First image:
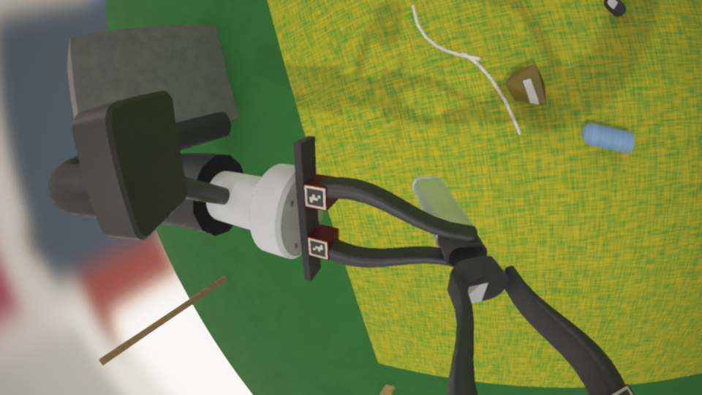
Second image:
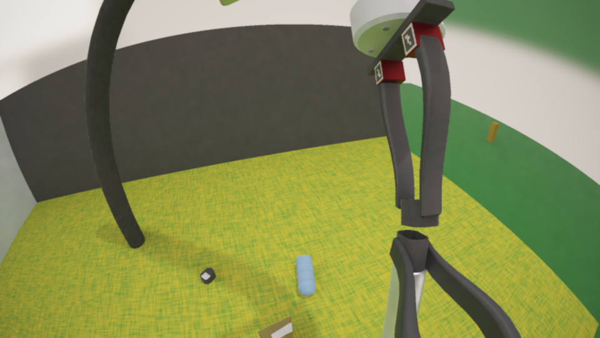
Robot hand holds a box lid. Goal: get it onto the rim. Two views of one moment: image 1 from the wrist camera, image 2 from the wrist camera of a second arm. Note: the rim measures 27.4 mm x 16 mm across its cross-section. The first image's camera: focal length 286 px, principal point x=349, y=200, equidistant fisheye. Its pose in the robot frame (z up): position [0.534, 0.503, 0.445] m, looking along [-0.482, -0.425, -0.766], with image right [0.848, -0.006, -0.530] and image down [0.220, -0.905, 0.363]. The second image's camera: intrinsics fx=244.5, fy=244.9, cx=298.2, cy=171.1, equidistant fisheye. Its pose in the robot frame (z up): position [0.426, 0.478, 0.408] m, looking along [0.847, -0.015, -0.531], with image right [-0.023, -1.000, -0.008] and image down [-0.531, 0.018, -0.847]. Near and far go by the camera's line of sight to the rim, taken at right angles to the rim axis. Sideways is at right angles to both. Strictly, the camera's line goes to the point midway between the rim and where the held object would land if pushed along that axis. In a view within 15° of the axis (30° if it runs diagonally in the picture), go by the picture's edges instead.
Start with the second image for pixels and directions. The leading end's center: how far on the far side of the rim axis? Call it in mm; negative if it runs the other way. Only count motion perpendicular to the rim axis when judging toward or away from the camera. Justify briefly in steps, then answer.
The second image: leading end at x=419, y=225, rim at x=412, y=234
The first image: leading end at x=472, y=270, rim at x=467, y=256
Let g be the gap along the axis, d the offset away from the second image's camera, and s the offset to the right in the second image
s ≈ 4.2 mm
In the second image it looks 6.7 mm out along the axis: 0.97 g + 0.26 d = 6.7
In the first image it looks 9.2 mm out along the axis: 0.69 g + 0.65 d + 0.33 s = 9.2
Solving: g = 5.2 mm, d = 6.6 mm
Answer: +6.6
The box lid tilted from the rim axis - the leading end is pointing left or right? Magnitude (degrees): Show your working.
Leading end at x=419, y=225
10 mm back along its center line: x=419, y=210
If it were straight, that would be at x=420, y=210
The difference has a component of 0.9 px left
At about 1.44 px/mm, that's 0.9 / 1.44 = 0.6 mm
Its rear end leans asin(0.6 / 10) = 3° that way, so its leading end points right
Answer: 3 deg right
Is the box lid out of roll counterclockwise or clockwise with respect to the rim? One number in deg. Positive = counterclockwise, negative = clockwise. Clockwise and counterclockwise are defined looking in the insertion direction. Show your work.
Across its leading end, its midline runs from x=406, y=226 to x=431, y=223
Matched to the rim, that would run from x=405, y=226 to x=431, y=223
So it's rolled about 1° counterclockwise
Answer: +1
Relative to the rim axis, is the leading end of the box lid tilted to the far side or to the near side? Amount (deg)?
7 deg to the near side
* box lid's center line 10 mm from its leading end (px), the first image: x=480, y=280
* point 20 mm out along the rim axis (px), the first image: x=478, y=277
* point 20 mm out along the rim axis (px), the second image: x=414, y=204
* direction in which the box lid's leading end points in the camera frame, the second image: [0.00, 0.99, -0.12]
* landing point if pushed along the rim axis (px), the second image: x=418, y=232
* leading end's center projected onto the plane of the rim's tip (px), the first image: x=470, y=264
